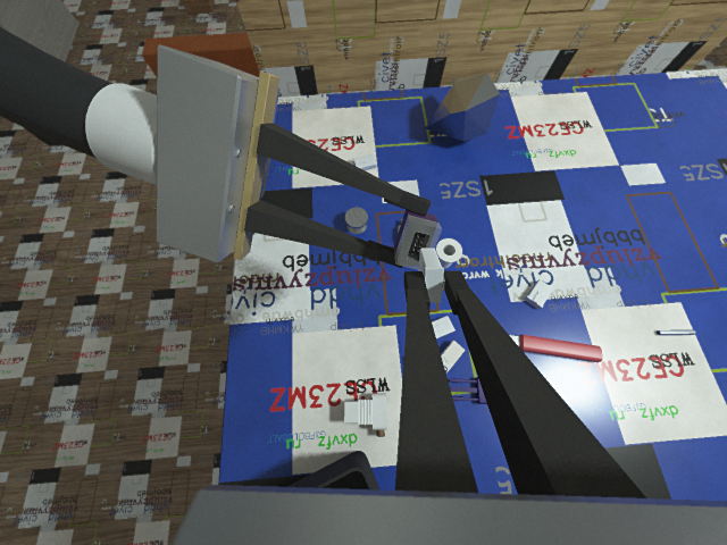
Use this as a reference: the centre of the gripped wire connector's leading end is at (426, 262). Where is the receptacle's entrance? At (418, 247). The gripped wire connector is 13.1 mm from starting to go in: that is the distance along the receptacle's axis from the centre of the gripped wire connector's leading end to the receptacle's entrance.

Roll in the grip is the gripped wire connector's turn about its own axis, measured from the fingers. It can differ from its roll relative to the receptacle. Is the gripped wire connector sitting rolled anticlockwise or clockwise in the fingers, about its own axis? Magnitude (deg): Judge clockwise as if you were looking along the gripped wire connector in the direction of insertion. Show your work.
Across its leading end, its midline runs from (419, 262) to (433, 262)
Square in the fingers, that would run from (419, 262) to (433, 262)
So it's rolled about 0°
So: 0°
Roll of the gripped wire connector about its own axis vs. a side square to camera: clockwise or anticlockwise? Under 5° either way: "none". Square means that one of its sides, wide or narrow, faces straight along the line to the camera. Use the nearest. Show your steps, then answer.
Across its leading end, its midline runs from (419, 262) to (433, 262)
Square to the camera, that would run from (419, 264) to (433, 260)
So it's rolled about 17° clockwise
So: Clockwise
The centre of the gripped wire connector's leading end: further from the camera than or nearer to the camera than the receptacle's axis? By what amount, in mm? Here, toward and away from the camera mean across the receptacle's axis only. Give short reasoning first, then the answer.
Leading end at (426, 262), receptacle at (418, 247)
Gap along the axis ≈ 13.1 mm
Pushed straight in, it lands at (423, 253)
Its miss has a component of 7.0 px further from the camera
Scale that way ≈ 1.47 px/mm
Offset = 7.0 / 1.47 = 4.8 mm
So: Further, 4.8 mm
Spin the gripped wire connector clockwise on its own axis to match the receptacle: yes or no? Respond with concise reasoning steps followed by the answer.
Across its leading end, its midline runs from (419, 262) to (433, 262)
Matched to the receptacle, that would run from (419, 260) to (433, 263)
So it's rolled about 16° anticlockwise
So: Yes
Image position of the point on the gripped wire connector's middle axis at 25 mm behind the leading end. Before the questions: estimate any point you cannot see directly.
(432, 283)
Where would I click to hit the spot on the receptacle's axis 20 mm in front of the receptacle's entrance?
(421, 261)
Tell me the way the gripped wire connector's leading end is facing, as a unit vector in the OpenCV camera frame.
[0.06, -0.47, 0.88]
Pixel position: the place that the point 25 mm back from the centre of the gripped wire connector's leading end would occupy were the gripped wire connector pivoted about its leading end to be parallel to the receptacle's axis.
(432, 283)
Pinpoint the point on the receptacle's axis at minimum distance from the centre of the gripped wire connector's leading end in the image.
(420, 256)
